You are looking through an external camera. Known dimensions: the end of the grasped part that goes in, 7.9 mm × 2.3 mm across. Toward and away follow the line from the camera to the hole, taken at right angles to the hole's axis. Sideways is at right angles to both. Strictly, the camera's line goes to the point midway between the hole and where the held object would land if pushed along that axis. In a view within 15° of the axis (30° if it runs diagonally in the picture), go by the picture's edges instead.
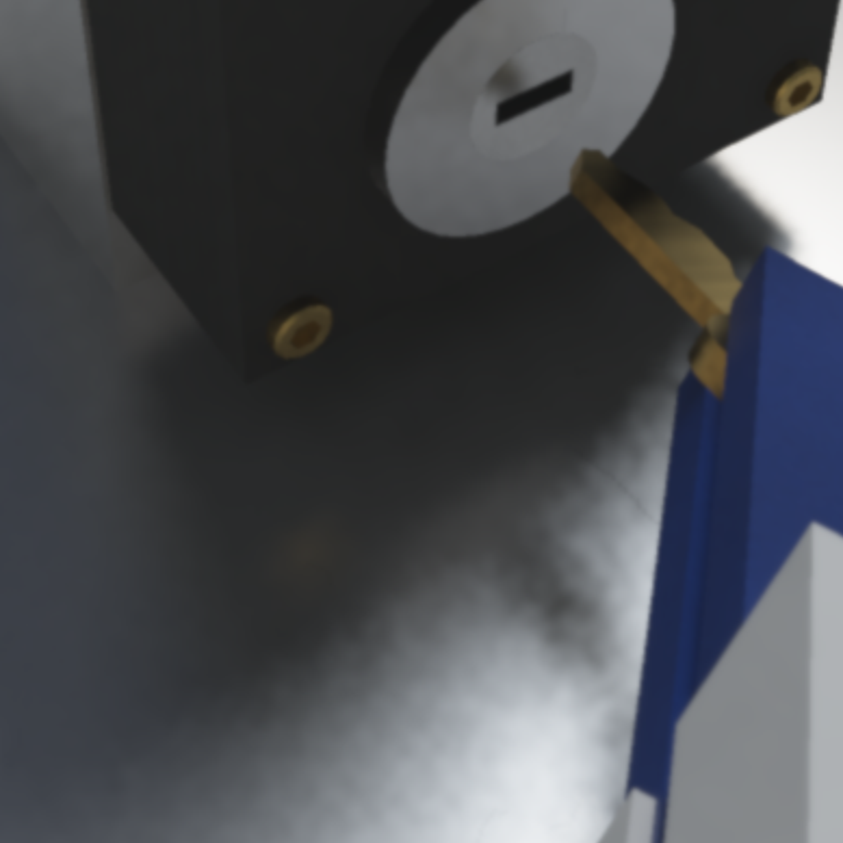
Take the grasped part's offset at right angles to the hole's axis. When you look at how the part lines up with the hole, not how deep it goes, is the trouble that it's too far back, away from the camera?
Yes
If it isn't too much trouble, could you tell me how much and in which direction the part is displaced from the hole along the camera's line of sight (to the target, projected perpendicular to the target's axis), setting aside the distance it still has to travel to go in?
4.4 mm away from the camera
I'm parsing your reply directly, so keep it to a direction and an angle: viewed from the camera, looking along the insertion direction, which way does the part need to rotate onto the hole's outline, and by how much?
counterclockwise 30.4°
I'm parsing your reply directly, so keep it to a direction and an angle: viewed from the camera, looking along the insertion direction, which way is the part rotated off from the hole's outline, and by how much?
clockwise 30.4°
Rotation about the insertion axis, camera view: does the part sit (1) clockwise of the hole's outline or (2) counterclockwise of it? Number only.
1
